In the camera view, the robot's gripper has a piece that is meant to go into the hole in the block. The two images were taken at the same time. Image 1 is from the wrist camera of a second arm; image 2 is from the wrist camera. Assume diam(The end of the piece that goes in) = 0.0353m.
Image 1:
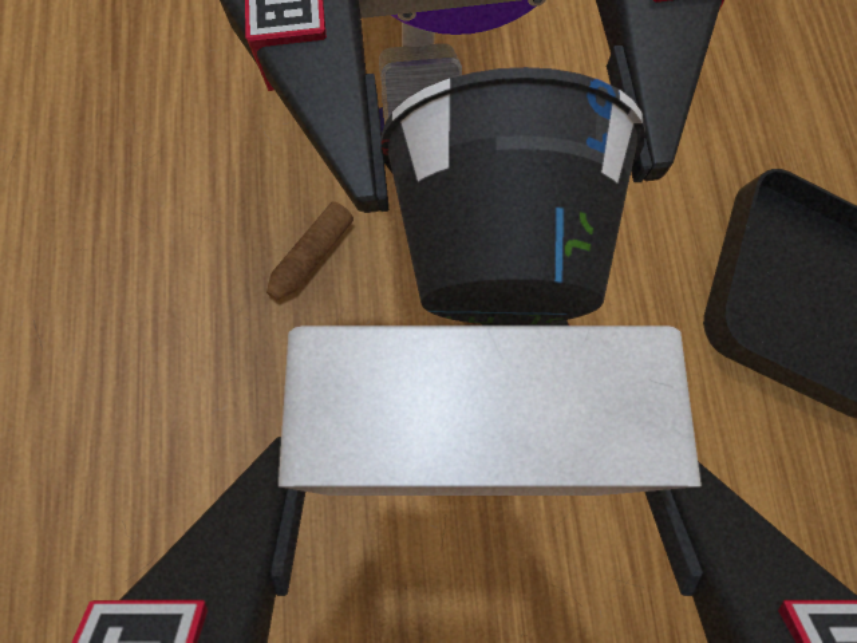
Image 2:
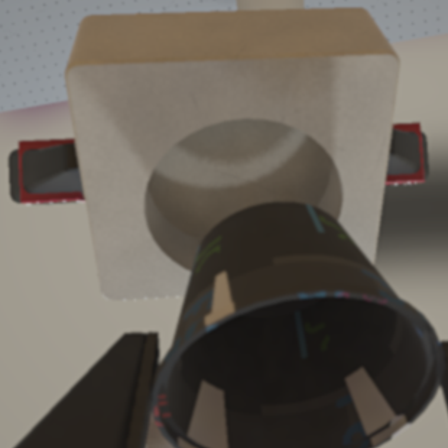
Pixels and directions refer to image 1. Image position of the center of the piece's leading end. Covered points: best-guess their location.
(510, 305)
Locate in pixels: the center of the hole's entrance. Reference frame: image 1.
(479, 361)
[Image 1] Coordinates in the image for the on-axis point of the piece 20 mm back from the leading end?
(509, 210)
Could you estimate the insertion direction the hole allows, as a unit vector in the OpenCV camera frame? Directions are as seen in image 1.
[0.00, 0.95, -0.31]
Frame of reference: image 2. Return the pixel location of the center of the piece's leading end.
(273, 263)
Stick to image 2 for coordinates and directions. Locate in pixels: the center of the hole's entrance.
(244, 206)
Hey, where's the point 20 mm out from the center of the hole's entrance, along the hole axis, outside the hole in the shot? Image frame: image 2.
(253, 264)
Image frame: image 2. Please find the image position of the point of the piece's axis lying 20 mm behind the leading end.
(288, 332)
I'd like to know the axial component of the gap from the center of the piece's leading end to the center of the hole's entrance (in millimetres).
9.2
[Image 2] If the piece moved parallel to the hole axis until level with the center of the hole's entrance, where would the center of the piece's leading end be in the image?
(268, 237)
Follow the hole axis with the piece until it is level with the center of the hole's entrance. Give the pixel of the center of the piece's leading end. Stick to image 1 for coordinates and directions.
(512, 350)
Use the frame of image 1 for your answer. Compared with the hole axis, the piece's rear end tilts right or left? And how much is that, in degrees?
2° right
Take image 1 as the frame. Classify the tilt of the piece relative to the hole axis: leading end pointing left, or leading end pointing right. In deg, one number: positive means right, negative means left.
-2
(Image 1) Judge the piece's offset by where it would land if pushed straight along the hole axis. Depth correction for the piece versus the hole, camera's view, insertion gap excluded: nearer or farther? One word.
farther
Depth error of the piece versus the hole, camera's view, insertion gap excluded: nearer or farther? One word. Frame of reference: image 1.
nearer
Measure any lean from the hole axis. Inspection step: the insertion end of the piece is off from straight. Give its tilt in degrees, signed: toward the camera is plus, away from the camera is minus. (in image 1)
-3°
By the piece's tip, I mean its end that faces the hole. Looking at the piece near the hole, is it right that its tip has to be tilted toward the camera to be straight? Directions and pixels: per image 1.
Yes
